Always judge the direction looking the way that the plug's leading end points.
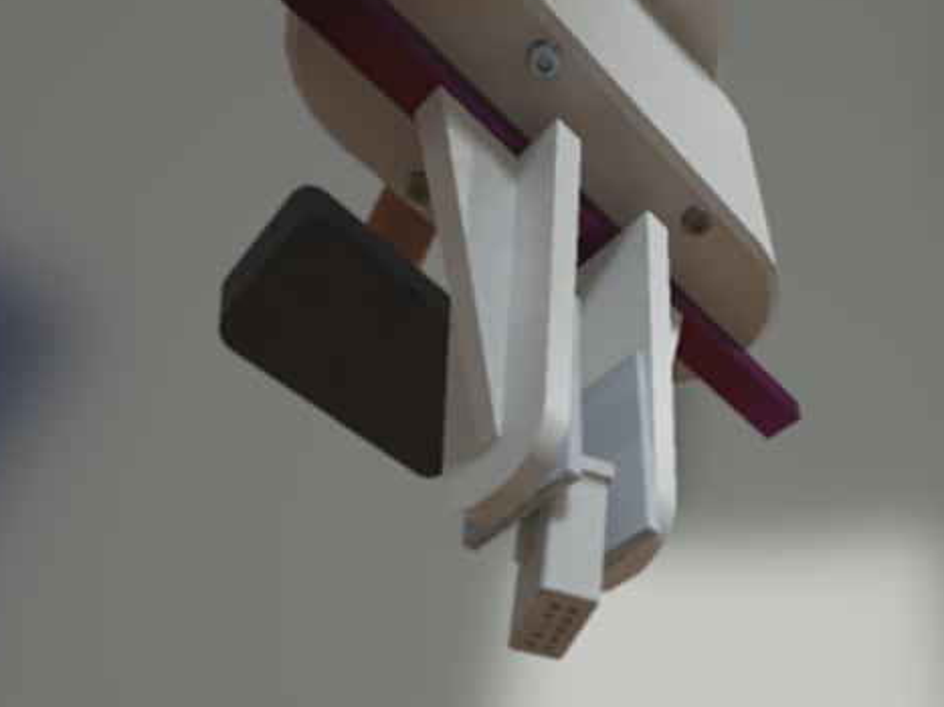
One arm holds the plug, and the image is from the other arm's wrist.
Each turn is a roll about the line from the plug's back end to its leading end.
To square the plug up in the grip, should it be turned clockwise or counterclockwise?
Counterclockwise
